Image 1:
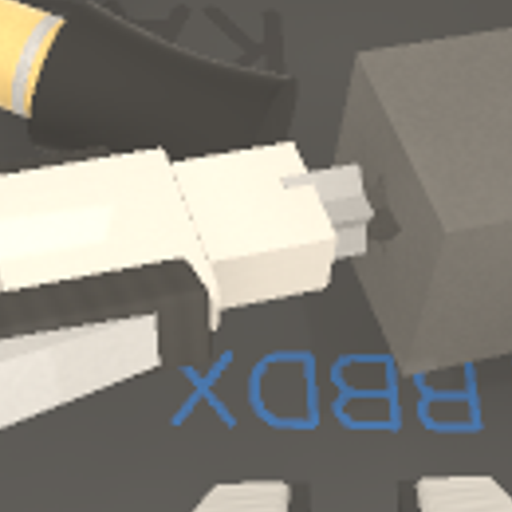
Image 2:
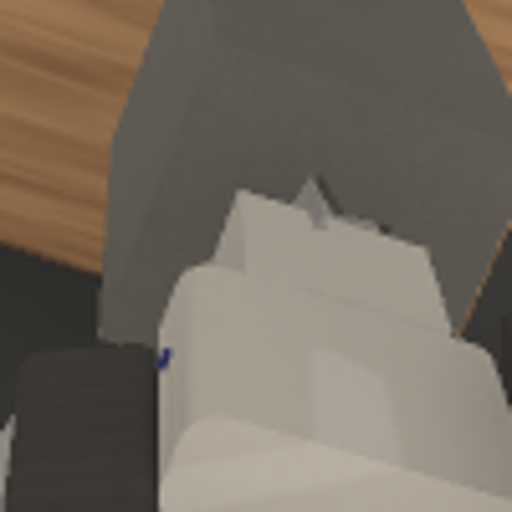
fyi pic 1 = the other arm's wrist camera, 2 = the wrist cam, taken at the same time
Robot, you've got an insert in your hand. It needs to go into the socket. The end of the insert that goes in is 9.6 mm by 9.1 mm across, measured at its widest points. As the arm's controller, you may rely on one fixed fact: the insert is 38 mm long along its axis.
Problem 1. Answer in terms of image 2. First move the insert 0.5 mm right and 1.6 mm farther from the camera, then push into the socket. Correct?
Yes. It's already straight, so go ahead.
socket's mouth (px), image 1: (380, 217)
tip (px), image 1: (357, 205)
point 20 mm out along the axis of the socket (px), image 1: (197, 252)
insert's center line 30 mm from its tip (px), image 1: (76, 258)
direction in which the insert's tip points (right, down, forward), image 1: [0.93, -0.19, 0.30]
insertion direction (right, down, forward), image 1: [0.93, -0.19, 0.30]
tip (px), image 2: (307, 240)
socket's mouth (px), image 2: (316, 247)
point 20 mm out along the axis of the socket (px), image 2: (339, 370)
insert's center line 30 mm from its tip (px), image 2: (343, 443)
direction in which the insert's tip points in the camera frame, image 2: [-0.07, -0.39, 0.92]
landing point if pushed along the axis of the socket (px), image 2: (305, 228)
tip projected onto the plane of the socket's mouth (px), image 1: (377, 201)
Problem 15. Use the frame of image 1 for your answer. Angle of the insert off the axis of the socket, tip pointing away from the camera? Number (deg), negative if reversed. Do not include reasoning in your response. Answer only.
0
